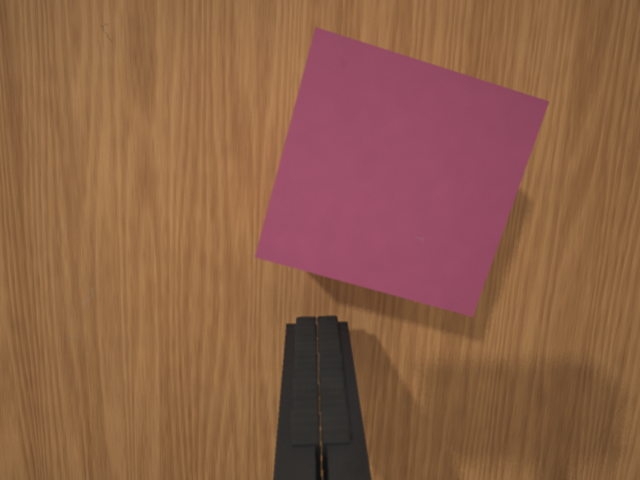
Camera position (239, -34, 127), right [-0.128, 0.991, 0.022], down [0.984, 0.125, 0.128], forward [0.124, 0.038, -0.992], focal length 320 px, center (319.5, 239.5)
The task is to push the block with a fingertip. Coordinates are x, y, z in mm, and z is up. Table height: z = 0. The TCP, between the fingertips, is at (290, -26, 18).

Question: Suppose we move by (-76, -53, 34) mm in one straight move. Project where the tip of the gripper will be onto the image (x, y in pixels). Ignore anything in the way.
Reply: (123, 56)

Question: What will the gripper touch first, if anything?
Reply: The block
